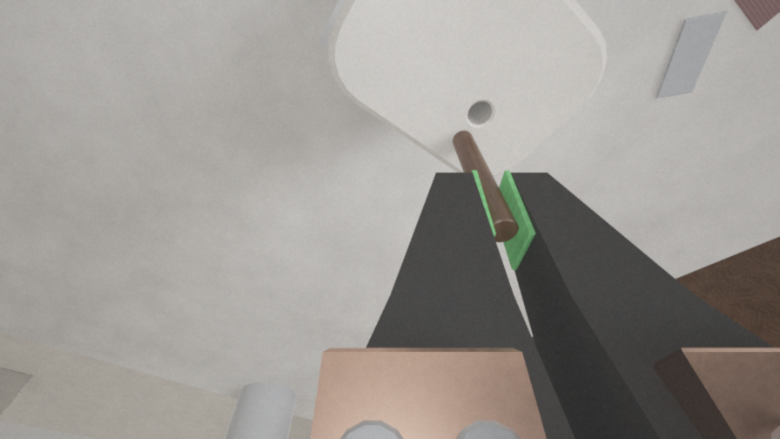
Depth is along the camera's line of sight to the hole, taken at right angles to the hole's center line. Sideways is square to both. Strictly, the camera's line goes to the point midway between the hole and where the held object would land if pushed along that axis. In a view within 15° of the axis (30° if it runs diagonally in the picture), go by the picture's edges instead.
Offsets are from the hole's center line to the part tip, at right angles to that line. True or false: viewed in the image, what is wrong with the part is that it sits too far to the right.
False
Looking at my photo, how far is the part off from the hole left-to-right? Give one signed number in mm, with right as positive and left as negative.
-6.1 mm
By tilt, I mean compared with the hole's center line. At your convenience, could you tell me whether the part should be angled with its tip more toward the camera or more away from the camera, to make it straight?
Toward
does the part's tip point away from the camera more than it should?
yes
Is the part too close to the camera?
No.
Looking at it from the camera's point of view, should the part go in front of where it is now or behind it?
front
